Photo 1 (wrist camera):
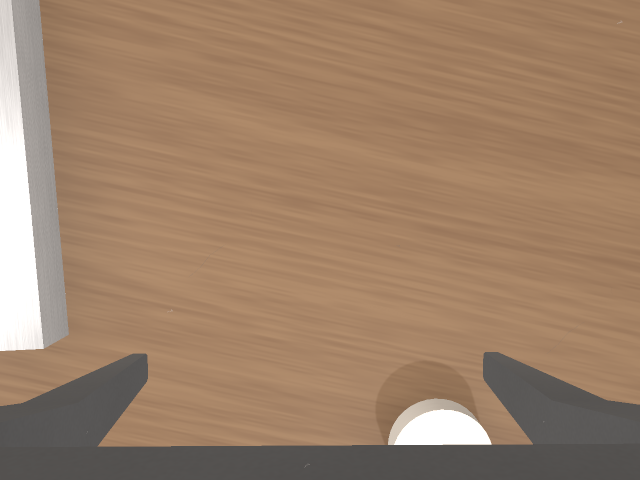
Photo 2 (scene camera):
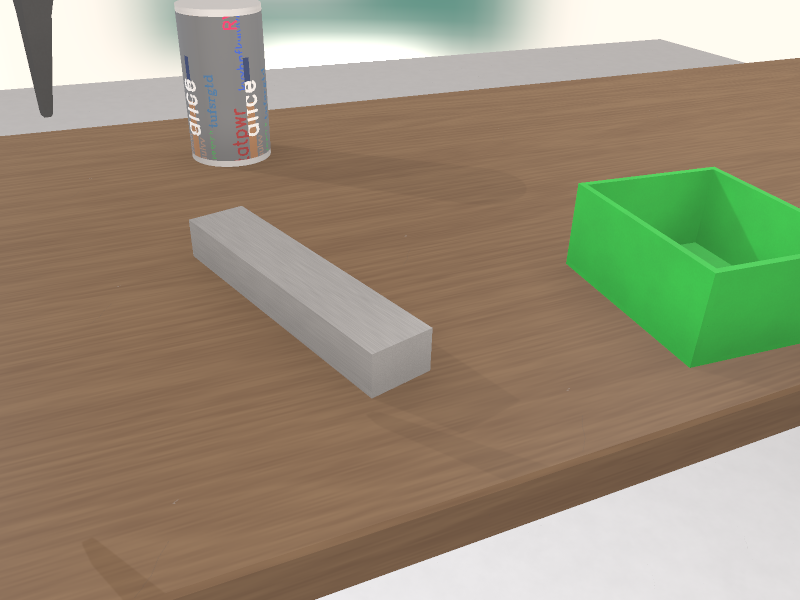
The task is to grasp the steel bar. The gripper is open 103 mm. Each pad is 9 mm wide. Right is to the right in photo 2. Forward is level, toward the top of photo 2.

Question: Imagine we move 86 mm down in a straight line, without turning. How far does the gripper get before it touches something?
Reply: All the way
